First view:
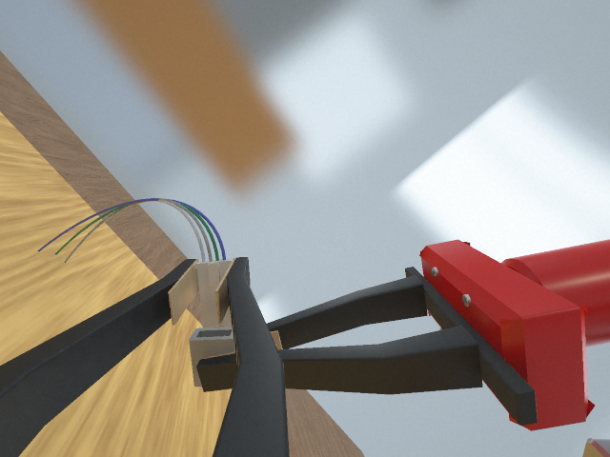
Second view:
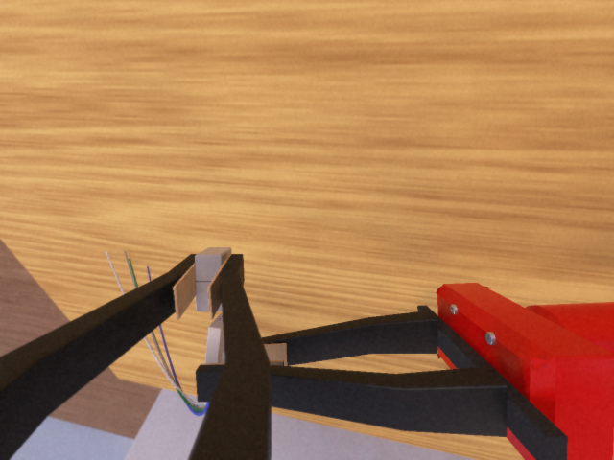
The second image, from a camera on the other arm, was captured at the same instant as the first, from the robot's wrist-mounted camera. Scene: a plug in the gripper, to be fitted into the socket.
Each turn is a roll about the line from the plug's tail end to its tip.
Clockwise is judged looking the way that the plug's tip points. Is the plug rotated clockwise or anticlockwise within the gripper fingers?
Anticlockwise
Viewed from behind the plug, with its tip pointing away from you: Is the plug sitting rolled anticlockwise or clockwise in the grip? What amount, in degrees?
Anticlockwise, 5°
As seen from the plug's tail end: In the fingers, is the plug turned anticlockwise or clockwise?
Anticlockwise
